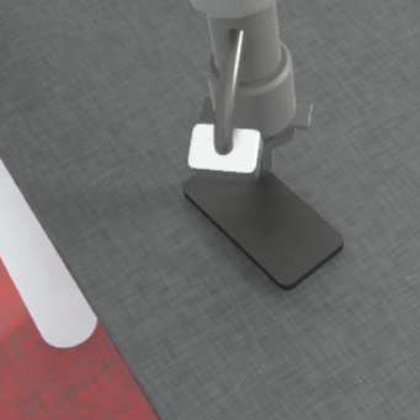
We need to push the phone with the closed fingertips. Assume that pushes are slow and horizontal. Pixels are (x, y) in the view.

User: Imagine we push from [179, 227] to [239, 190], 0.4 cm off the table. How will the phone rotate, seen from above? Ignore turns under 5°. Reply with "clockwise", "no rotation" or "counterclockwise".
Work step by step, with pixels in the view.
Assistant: In the view, it goes mostly right.
The center of mass is at [261, 215].
The push's line passes above the center of mass.
Pushing right, above the center of mass, turns it clockwise.
Answer: clockwise
